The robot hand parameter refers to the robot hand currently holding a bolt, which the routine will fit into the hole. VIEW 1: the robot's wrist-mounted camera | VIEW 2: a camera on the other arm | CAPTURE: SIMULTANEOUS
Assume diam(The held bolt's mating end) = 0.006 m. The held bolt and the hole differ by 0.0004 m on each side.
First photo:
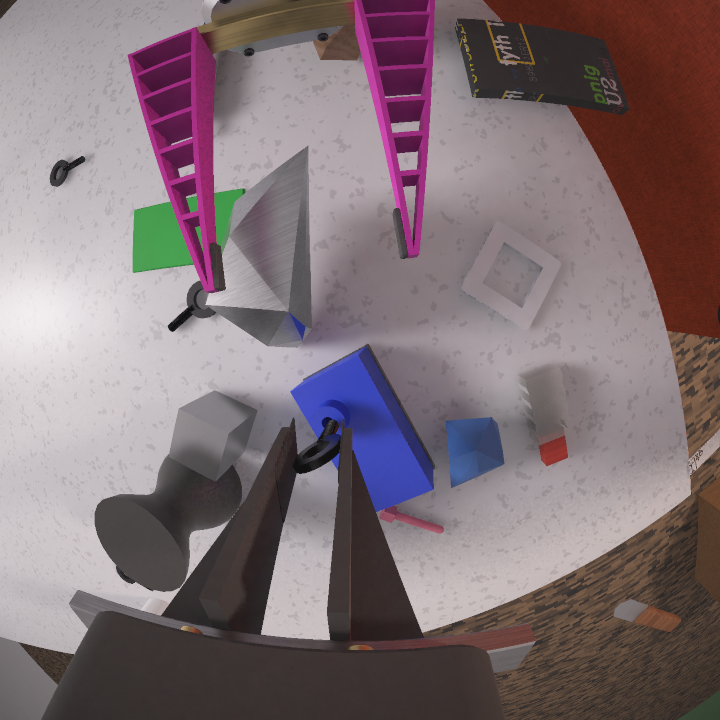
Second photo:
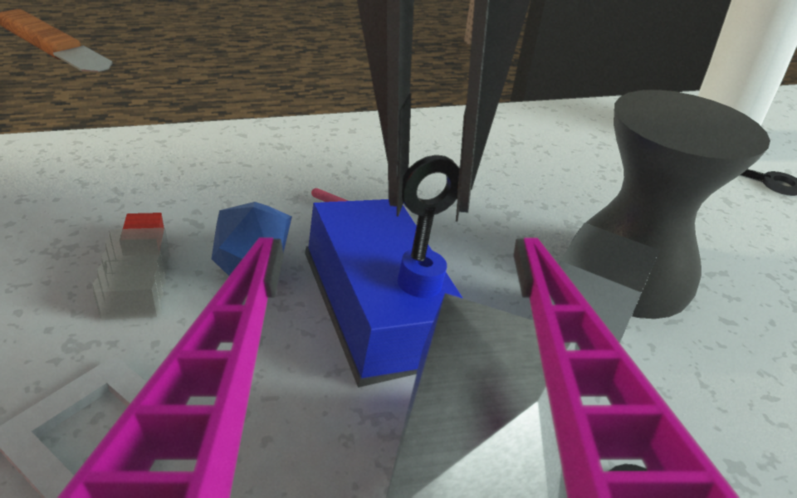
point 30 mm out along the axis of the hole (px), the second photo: [441, 196]
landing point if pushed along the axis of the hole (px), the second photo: [417, 260]
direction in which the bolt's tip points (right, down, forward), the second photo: [-0.14, 0.81, 0.56]
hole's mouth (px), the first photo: [328, 423]
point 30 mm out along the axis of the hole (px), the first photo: [310, 448]
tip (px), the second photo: [418, 256]
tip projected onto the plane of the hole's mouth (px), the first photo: [334, 423]
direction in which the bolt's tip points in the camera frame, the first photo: [0.13, -0.21, 0.97]
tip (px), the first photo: [333, 424]

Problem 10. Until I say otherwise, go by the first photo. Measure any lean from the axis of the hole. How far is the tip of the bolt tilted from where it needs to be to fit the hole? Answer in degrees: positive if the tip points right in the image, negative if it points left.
-2°

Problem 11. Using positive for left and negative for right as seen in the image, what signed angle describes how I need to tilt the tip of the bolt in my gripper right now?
-2°
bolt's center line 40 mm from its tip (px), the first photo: [312, 463]
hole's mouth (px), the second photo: [424, 261]

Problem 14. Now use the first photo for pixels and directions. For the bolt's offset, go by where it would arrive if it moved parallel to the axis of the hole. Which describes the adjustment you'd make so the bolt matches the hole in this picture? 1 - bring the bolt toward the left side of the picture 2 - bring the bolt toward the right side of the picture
1
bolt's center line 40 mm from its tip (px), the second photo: [436, 164]
